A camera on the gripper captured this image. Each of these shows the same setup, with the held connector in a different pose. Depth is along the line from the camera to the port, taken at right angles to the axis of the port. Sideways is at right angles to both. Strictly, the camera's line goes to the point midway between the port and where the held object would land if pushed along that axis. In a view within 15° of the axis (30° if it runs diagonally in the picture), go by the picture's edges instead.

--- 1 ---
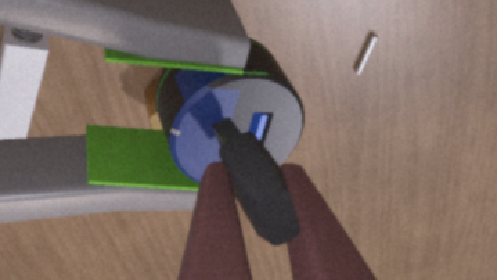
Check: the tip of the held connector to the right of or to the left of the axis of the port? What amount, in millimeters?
6.7 mm left
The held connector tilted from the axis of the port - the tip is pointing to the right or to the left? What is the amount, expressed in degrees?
5° left
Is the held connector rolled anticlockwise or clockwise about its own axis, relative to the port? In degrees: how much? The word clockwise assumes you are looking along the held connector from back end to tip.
29° anticlockwise
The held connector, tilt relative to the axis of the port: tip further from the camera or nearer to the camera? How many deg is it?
9° further

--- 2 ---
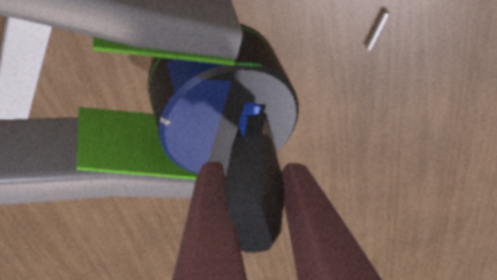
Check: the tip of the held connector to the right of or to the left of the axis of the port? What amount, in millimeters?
2.1 mm right
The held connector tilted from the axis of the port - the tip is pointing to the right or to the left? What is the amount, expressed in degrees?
16° right
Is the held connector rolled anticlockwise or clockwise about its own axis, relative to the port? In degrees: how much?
29° anticlockwise
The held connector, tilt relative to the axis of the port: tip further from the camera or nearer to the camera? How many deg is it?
15° further
